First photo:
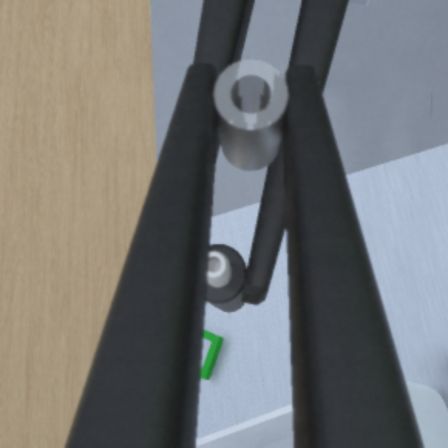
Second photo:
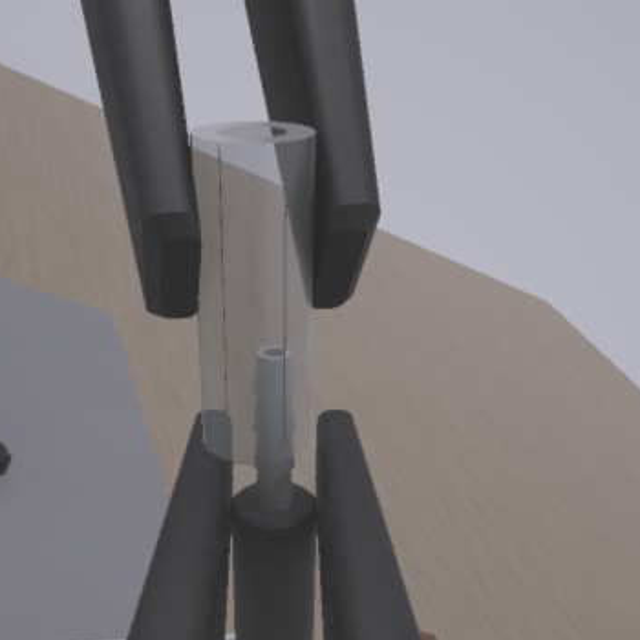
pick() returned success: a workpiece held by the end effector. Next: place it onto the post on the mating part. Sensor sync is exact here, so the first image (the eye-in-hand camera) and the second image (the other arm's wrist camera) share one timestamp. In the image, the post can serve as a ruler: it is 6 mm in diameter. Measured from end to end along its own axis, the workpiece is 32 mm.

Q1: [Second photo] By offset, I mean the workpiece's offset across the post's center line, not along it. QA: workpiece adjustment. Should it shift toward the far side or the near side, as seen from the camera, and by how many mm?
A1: Far side, 24.5 mm

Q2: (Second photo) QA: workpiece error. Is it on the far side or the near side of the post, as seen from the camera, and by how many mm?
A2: Near side, 24.5 mm

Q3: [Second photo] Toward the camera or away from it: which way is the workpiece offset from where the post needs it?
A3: Toward

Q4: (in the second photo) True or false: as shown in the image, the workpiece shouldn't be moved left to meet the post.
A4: True

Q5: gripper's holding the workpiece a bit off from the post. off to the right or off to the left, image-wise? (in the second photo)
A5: to the left

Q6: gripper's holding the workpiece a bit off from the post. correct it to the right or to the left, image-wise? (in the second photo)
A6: to the right
